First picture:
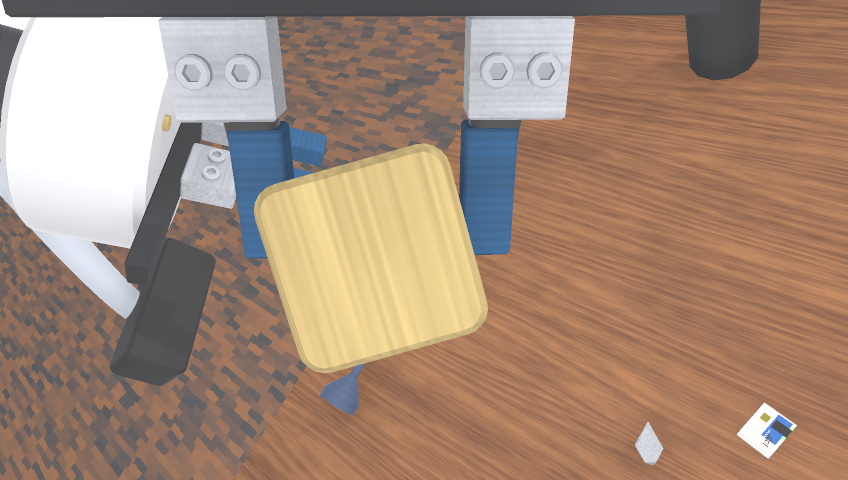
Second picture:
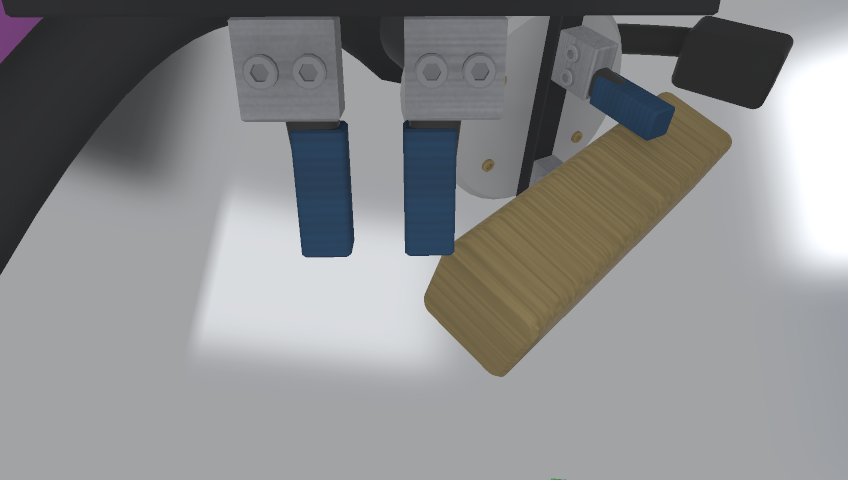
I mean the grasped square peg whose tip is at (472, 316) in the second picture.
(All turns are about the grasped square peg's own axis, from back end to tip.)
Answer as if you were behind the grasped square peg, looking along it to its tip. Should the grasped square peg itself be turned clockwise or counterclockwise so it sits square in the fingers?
Clockwise
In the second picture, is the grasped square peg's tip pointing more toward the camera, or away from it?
Toward
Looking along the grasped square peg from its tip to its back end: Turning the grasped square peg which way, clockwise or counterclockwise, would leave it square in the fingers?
Counterclockwise
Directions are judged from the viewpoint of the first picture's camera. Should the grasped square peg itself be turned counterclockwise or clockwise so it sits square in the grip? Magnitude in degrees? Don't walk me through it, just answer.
15° clockwise
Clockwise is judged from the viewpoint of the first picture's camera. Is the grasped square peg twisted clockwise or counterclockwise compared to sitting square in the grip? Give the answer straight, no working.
Counterclockwise
